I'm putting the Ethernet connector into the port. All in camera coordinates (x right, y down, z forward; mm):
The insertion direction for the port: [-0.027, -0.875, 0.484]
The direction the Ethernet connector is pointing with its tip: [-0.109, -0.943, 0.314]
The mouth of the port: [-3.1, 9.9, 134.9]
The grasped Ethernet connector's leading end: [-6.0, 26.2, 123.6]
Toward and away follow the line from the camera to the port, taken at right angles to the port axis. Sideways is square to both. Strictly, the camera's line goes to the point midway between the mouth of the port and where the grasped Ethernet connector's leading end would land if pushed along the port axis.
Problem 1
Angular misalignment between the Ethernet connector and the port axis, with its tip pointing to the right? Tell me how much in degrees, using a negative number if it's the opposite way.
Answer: -5

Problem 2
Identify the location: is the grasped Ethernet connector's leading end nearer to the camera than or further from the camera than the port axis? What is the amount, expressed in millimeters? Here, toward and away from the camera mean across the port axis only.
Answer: 1.9 mm nearer

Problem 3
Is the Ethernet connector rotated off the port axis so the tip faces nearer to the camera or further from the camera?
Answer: Nearer

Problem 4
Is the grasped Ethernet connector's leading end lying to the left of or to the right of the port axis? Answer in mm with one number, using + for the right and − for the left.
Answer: -3.5
